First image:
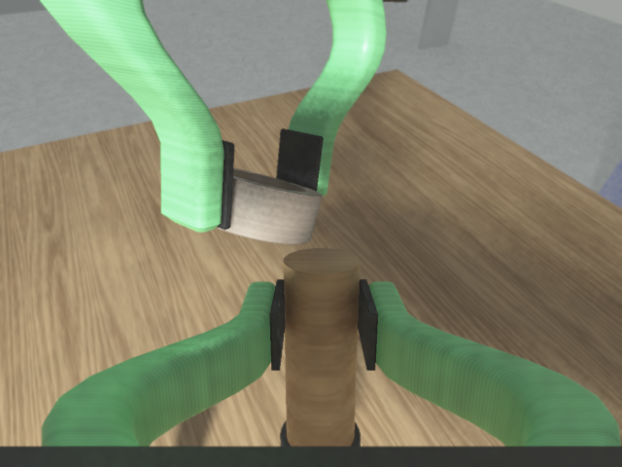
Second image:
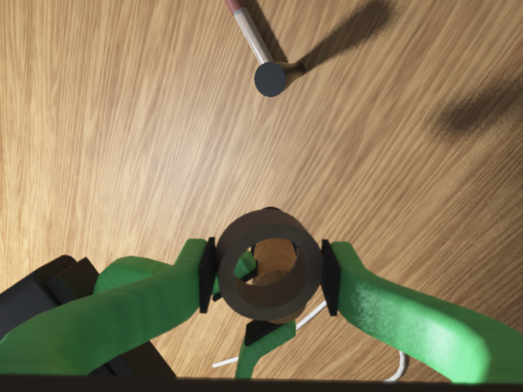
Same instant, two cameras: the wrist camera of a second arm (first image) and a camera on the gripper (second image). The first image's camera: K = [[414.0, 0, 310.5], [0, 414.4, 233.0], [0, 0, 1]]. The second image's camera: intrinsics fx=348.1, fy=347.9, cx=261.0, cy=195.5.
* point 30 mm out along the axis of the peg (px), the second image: (285, 343)
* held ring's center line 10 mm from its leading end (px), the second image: (270, 269)
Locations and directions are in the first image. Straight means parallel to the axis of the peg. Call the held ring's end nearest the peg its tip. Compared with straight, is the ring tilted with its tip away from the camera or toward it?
It's tilted with its tip toward the camera.
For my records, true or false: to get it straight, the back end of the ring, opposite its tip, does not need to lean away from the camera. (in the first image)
True
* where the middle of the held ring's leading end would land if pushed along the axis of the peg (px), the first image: (254, 253)
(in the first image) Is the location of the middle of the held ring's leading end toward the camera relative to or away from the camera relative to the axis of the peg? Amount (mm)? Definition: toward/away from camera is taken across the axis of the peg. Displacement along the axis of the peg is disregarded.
away, 6 mm
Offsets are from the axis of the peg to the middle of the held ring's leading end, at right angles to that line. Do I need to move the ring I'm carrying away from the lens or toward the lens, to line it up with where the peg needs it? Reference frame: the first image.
I need to move it toward the lens.
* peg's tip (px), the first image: (321, 259)
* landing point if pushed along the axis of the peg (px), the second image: (263, 247)
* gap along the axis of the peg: 8 mm
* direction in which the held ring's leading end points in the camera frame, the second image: [-0.21, -0.30, 0.93]
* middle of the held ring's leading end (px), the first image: (253, 225)
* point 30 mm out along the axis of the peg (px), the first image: (322, 144)
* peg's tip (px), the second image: (279, 297)
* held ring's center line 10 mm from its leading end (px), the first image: (262, 189)
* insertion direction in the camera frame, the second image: [0.00, -0.14, 0.99]
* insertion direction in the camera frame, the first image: [0.00, 0.96, 0.27]
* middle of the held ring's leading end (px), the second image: (263, 254)
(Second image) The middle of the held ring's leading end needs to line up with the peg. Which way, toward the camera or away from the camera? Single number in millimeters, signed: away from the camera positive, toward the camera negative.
+19
